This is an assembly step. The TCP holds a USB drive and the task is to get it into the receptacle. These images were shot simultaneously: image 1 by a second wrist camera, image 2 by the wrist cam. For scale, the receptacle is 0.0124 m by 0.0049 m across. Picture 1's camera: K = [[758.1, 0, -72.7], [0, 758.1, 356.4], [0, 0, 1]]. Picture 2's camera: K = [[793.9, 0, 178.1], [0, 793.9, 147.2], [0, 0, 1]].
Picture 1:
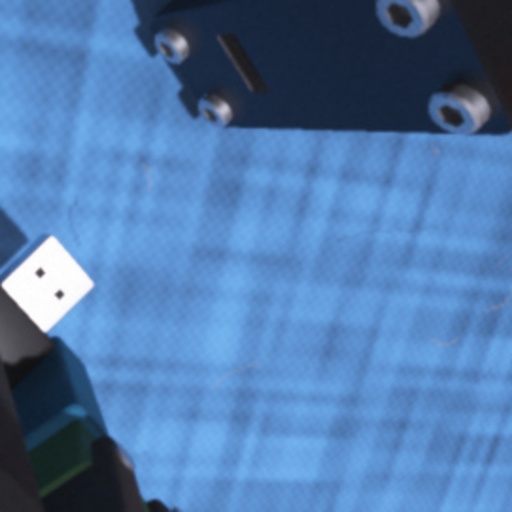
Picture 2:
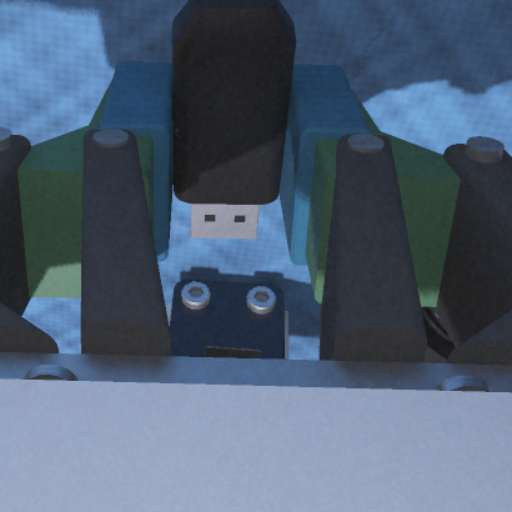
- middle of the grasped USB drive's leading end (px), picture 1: (69, 258)
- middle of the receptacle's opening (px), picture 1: (243, 64)
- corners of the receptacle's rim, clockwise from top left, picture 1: (216, 35), (233, 32), (271, 92), (252, 93)
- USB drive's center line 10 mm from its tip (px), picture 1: (27, 299)
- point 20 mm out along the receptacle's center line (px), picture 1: (155, 148)
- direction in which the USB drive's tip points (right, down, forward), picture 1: [0.72, -0.70, -0.05]
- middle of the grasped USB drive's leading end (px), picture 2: (223, 229)
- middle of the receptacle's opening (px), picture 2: (232, 357)
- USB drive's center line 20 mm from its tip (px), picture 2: (227, 151)
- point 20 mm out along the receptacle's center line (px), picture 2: (236, 303)
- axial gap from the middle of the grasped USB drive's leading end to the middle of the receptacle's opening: 42.9 mm
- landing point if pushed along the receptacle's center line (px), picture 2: (216, 357)
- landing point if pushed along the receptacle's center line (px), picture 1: (254, 80)
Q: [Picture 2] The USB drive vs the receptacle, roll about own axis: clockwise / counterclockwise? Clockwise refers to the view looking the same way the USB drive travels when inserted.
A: counterclockwise
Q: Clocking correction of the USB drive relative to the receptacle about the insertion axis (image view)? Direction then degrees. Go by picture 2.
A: CW 3 deg
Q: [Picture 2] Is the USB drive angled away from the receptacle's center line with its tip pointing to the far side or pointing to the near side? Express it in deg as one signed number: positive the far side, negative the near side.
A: 0
